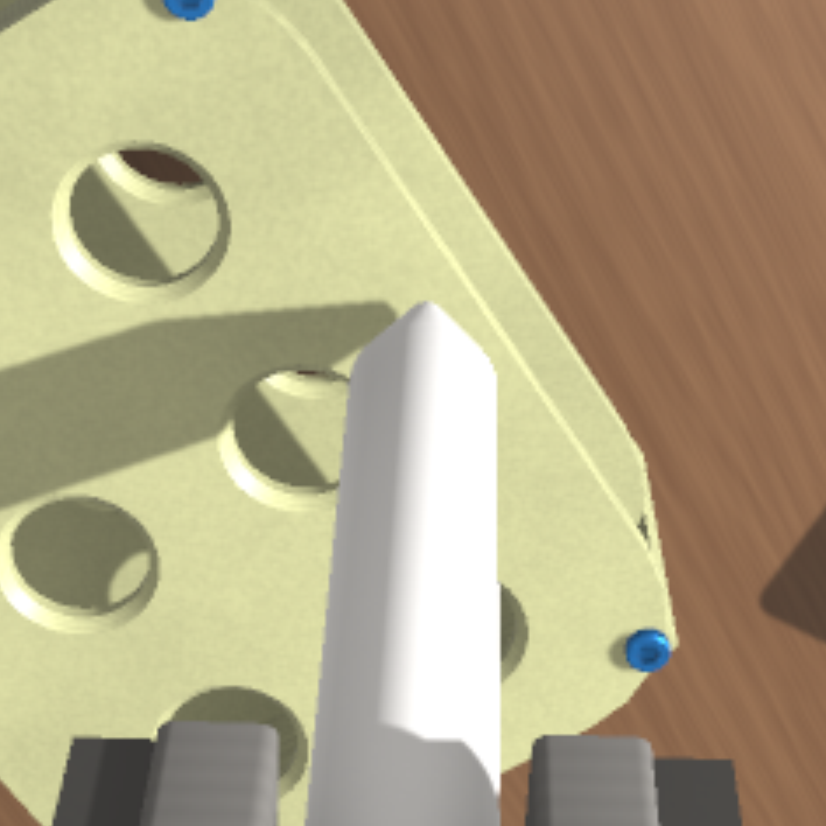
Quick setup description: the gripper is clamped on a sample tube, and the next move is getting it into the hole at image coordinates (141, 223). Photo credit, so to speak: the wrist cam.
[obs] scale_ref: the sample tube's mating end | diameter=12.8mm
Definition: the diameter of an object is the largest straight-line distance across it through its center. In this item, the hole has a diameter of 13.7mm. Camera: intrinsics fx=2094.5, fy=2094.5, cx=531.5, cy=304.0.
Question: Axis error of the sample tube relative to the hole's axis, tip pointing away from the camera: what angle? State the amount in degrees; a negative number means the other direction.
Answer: -6
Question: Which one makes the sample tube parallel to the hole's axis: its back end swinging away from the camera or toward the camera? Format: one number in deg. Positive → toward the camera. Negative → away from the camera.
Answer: 6
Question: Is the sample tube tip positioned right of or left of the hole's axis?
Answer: right
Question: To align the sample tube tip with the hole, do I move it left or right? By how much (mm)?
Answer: left, 26.8 mm
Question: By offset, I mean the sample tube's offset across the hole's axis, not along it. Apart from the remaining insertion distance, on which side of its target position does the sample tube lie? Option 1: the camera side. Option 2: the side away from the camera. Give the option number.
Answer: 2
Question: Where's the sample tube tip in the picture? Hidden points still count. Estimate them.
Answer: (425, 316)
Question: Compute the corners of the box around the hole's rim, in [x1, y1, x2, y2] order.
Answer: [64, 153, 217, 292]
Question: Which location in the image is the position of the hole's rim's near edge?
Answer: (149, 154)
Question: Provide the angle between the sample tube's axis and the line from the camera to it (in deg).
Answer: 32°
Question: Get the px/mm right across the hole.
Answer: 11.2
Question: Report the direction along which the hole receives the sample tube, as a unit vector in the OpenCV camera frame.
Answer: [-0.04, -0.43, 0.90]
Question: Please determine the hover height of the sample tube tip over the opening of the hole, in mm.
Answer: 2.8 mm
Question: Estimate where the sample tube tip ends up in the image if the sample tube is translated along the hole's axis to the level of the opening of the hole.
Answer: (426, 303)
